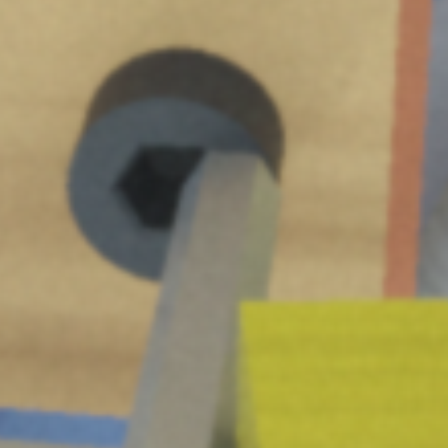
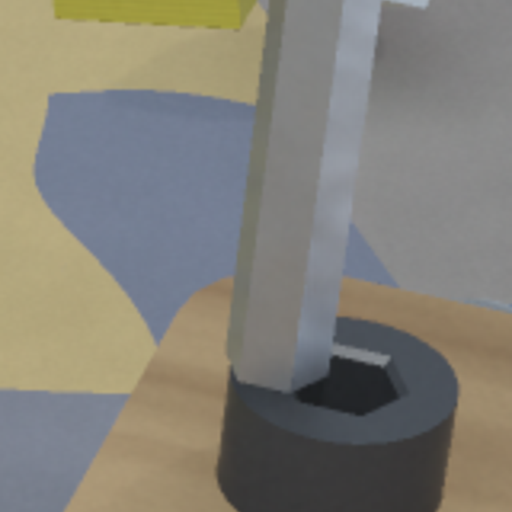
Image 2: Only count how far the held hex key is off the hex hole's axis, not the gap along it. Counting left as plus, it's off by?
5.3 mm
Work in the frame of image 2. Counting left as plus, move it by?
-5.3 mm
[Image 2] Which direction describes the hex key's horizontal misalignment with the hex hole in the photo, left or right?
Left
